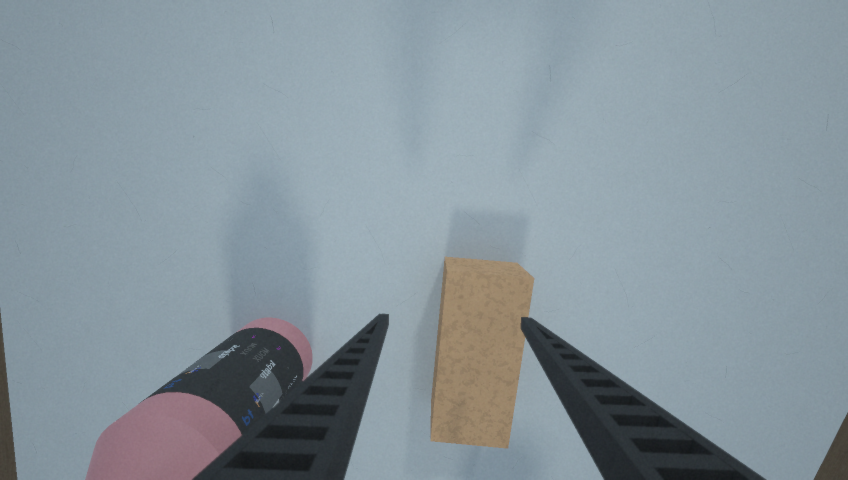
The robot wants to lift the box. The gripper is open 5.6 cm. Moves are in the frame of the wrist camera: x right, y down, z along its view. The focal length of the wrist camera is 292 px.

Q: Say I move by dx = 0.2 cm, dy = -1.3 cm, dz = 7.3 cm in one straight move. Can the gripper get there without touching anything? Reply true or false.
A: false

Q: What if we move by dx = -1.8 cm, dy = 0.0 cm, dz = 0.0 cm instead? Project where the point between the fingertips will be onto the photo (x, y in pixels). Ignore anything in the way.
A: (412, 321)

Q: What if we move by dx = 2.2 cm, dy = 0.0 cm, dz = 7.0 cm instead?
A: (475, 291)

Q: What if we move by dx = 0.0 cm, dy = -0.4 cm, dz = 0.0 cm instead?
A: (454, 312)

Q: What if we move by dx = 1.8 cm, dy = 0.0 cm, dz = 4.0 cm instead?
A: (479, 301)

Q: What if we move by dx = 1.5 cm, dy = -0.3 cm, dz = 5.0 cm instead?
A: (470, 292)

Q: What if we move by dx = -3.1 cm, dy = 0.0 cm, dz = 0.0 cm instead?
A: (381, 321)

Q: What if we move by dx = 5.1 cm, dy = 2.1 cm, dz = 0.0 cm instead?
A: (574, 370)

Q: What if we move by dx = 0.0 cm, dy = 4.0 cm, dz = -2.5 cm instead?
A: (462, 458)
